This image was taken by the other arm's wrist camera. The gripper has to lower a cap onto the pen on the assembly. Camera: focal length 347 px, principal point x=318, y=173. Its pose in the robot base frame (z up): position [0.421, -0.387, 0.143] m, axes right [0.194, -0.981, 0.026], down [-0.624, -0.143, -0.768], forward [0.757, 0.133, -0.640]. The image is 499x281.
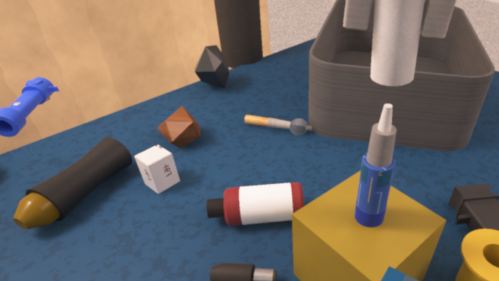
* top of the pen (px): x=388, y=105
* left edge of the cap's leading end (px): x=370, y=75
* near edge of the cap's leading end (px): x=390, y=86
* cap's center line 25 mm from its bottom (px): x=398, y=9
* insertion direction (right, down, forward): [-0.03, 0.77, 0.64]
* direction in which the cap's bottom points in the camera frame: [0.04, 0.77, 0.64]
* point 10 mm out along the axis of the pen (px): x=392, y=82
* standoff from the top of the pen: 11.0 mm
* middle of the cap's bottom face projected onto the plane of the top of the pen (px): x=387, y=102

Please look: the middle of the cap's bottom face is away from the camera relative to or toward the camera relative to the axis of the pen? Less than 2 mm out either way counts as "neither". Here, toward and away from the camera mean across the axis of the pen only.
away

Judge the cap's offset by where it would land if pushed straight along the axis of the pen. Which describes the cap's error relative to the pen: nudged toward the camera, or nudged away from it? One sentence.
It's nudged away from the camera.

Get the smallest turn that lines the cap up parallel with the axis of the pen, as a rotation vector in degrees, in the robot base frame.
[4, 1, 0]

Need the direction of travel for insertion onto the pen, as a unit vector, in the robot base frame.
[0.00, 0.00, -1.00]

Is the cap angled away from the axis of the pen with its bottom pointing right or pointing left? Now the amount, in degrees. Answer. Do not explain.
right, 4°

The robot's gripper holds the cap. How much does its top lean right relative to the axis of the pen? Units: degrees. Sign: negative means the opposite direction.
-4

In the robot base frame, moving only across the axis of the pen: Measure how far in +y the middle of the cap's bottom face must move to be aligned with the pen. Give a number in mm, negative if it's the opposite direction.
-0.5
